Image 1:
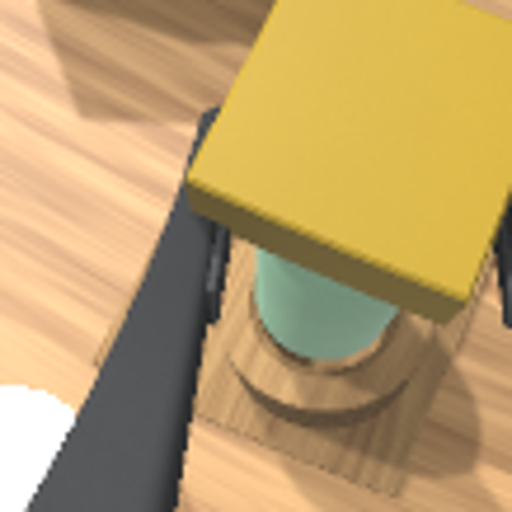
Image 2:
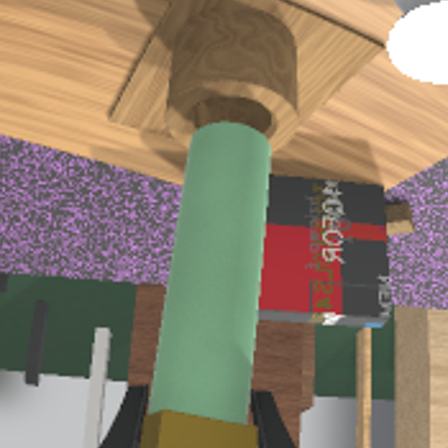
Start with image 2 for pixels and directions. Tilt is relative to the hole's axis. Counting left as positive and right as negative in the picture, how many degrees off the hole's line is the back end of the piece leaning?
2.9°

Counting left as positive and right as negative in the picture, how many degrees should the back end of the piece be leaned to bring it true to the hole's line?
-2.9°

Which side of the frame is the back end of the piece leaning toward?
Left

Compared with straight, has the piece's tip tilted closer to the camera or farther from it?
Farther from the camera.

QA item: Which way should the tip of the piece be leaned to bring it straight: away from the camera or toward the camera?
The tip should be leaned 3.3° toward the camera.
